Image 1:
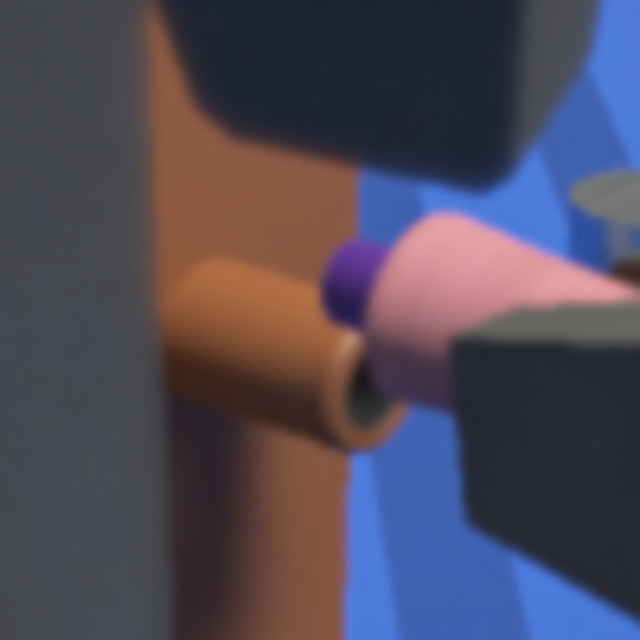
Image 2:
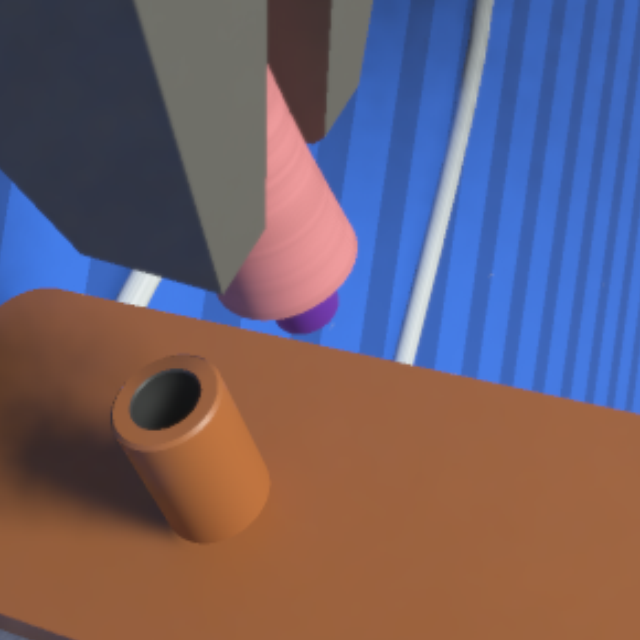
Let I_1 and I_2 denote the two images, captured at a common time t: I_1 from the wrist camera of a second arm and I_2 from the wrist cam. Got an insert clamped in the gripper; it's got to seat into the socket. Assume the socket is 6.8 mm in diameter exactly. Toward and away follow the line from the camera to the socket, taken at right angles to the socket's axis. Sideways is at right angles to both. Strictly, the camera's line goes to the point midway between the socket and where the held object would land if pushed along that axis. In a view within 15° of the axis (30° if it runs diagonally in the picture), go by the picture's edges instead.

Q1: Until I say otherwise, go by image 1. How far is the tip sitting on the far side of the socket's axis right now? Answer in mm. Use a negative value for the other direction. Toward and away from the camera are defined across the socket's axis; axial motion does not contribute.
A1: -14.6
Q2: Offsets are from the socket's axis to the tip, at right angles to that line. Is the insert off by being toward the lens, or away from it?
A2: Toward the lens, 14.6 mm.
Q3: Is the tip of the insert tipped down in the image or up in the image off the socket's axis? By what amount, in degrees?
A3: up, 1 degree
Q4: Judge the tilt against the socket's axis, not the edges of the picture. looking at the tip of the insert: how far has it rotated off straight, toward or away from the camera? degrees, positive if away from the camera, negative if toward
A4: -2°
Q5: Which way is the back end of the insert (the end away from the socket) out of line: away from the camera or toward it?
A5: Away from the camera
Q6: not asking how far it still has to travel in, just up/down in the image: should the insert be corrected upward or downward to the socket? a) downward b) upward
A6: a
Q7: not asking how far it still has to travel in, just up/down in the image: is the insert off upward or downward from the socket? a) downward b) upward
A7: b
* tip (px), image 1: (347, 281)
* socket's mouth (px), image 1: (376, 384)
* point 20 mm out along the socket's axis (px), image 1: (590, 455)
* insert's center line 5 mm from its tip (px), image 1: (403, 300)
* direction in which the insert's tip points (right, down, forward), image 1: [-0.86, -0.25, 0.45]
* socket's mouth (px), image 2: (165, 398)
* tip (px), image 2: (307, 309)
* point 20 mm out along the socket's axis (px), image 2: (89, 262)
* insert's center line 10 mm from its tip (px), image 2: (275, 240)
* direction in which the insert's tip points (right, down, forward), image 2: [0.20, 0.74, 0.64]
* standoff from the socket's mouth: 5.2 mm
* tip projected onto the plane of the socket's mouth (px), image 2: (321, 342)
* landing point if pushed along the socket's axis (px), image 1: (292, 264)
